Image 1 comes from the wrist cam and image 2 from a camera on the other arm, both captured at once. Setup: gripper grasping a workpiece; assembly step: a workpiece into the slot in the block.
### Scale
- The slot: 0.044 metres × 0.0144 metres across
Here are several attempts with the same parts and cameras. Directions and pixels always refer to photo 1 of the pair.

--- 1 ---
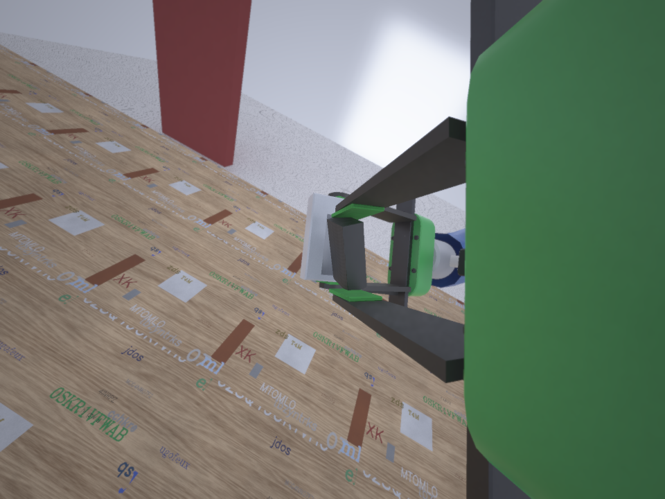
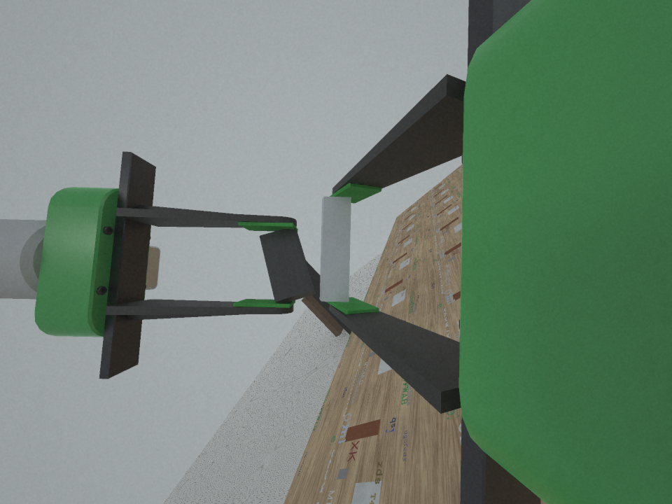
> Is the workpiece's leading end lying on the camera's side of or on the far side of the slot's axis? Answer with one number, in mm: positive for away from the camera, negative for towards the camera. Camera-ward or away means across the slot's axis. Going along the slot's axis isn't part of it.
0.3
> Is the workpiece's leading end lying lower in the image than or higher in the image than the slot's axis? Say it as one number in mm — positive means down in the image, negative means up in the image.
2.3
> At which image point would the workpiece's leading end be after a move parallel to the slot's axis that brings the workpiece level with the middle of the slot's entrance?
x=334, y=248

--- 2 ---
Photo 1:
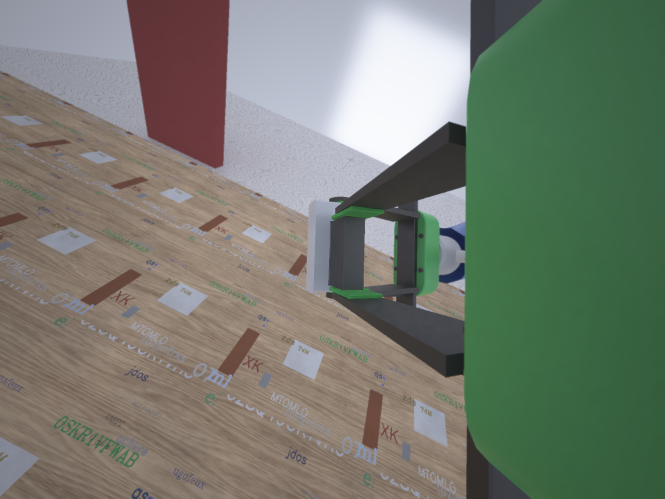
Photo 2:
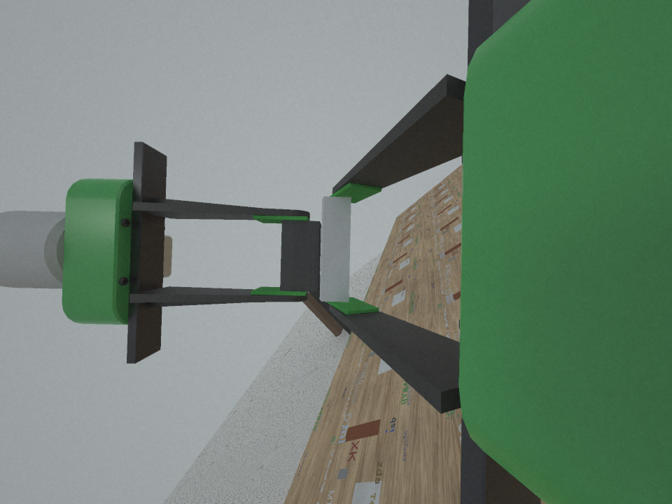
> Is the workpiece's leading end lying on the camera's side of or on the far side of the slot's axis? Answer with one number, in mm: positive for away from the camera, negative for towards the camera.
0.0
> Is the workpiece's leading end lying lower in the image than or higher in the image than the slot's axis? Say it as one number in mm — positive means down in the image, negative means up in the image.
0.0
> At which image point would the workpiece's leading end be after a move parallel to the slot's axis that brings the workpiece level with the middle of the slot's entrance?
x=339, y=253

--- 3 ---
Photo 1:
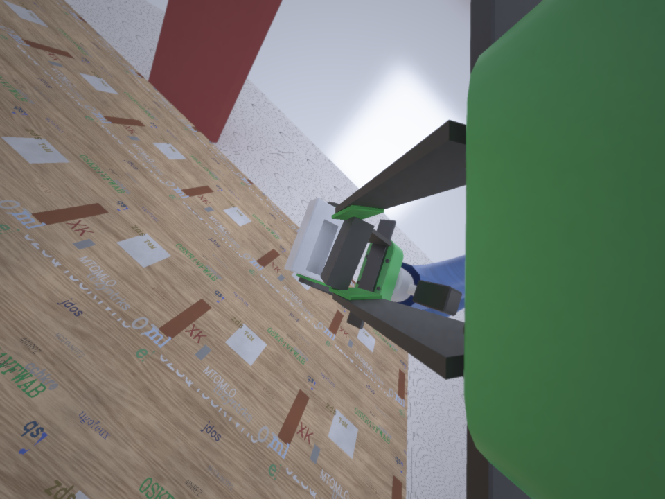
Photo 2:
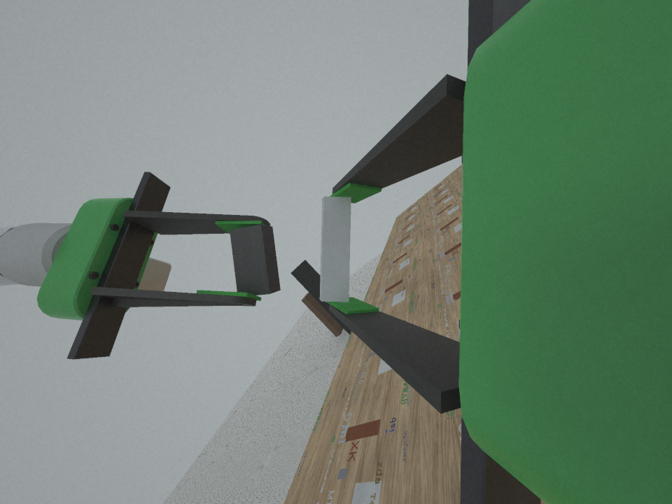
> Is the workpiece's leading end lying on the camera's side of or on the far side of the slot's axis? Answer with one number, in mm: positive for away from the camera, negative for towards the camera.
-1.2
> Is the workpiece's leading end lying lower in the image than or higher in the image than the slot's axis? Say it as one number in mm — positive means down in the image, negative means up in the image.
2.0
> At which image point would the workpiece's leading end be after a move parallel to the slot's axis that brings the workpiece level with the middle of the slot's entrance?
x=321, y=249
